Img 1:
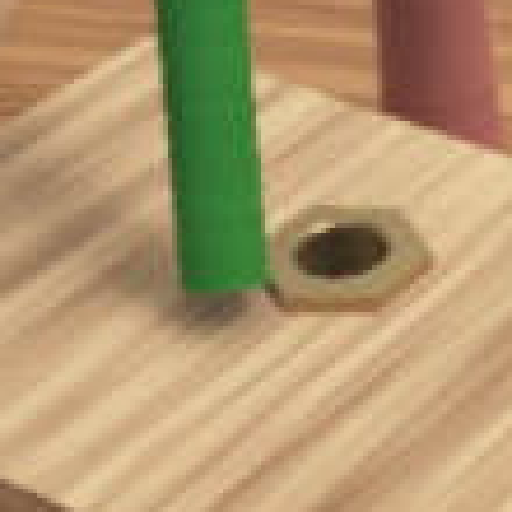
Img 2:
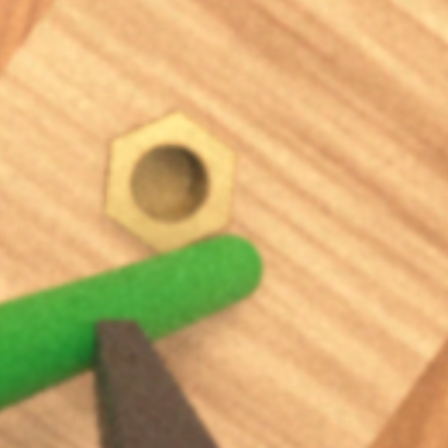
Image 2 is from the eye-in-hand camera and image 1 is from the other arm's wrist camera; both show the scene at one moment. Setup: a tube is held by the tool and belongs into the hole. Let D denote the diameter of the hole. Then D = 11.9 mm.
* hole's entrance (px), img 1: (340, 248)
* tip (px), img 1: (224, 283)
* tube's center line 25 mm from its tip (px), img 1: (207, 79)
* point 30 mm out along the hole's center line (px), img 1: (314, 41)
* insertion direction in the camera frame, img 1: [0.02, 0.83, 0.56]
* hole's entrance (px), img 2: (170, 183)
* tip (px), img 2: (230, 268)
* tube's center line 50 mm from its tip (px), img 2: (129, 307)
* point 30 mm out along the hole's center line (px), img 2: (192, 195)
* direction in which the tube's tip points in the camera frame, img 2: [0.39, 0.02, 0.92]
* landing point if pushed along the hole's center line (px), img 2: (228, 267)
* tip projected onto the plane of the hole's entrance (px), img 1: (227, 297)
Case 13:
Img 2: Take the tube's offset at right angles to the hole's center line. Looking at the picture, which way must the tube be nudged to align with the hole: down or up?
Up
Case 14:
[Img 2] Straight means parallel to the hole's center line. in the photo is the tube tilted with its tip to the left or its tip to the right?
right
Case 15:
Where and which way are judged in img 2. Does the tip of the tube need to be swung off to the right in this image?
No.
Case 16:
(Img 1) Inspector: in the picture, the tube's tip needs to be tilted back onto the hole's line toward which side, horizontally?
Right
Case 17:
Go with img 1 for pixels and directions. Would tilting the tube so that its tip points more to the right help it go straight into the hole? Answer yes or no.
yes
